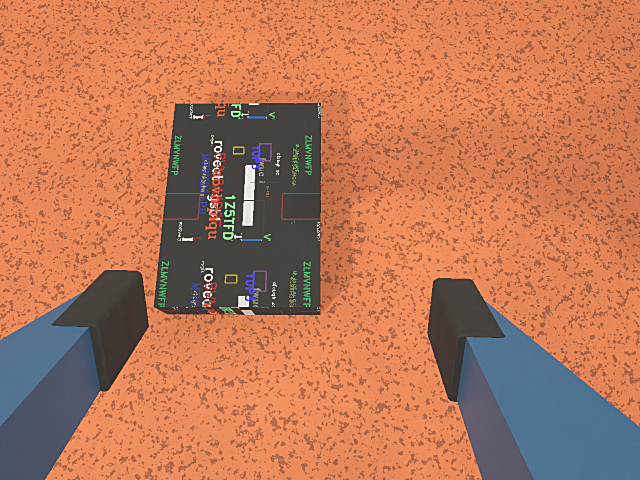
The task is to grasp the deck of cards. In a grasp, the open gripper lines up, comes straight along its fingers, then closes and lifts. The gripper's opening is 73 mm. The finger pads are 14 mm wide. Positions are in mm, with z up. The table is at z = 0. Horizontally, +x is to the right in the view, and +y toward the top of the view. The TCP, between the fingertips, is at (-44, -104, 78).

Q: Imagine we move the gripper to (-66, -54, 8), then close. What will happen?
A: It's held firmly, and lifts cleanly.
